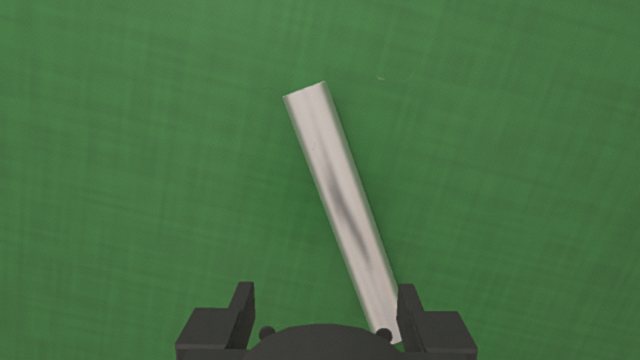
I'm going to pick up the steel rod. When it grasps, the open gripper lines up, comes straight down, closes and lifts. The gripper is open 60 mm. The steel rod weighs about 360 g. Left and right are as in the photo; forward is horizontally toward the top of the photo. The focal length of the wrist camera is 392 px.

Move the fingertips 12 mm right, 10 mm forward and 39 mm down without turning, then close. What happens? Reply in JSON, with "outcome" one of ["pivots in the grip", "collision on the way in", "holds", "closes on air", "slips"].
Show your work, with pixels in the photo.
Open fingertips: (291, 238) and (407, 239)
Their height above the table: 5 mm
Way in: clear.
The fingers overlap it by 16 mm from their tips.
Width at the pads: 26 mm
Once gripped, the pads press on it head-on.
Weight: about 360 g
Center of mass: (351, 219), 14 mm horizontally from the middle of where it's gripped
The pads can hold that.
Answer: {"outcome": "holds"}

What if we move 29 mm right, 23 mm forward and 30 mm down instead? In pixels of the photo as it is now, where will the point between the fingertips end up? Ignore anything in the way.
(386, 222)

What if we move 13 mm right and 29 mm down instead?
(351, 267)

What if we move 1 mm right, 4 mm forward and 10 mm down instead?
(328, 279)
